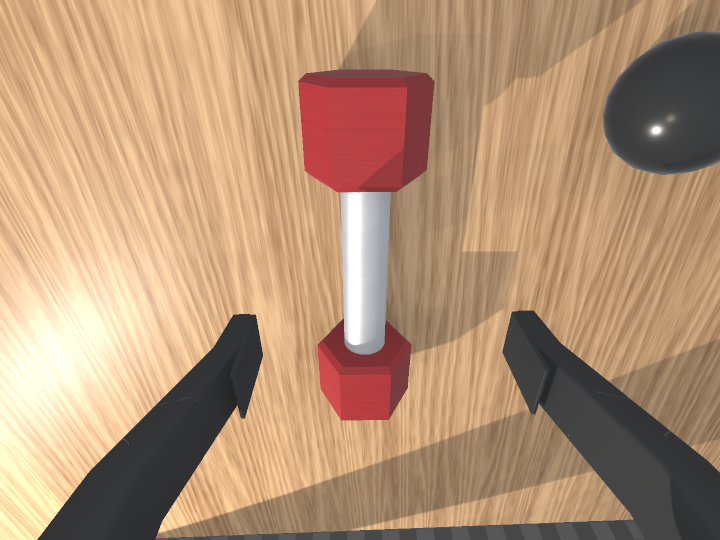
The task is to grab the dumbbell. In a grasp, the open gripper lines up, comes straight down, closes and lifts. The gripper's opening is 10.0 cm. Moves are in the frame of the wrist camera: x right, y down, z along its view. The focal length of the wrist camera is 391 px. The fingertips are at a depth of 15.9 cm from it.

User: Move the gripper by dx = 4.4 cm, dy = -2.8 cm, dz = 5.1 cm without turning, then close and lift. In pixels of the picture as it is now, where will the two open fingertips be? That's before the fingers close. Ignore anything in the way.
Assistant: (366, 267) and (553, 265)

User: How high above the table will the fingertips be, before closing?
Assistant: 2.4 cm

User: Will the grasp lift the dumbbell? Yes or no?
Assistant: No
